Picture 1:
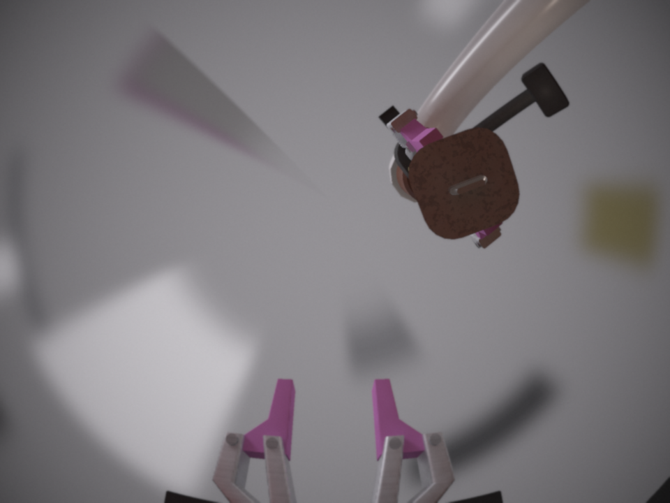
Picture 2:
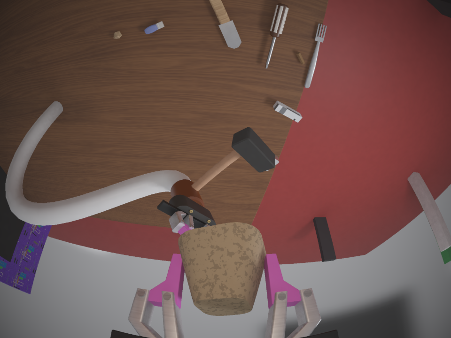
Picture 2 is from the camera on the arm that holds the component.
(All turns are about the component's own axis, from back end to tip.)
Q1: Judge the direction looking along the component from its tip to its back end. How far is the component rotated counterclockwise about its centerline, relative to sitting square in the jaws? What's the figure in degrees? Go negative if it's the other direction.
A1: -16
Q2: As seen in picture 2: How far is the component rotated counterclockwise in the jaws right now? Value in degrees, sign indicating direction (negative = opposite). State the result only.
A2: 16
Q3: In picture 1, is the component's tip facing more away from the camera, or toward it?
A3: toward
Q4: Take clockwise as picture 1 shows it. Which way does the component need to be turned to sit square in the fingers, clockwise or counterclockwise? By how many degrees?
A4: 16° counterclockwise
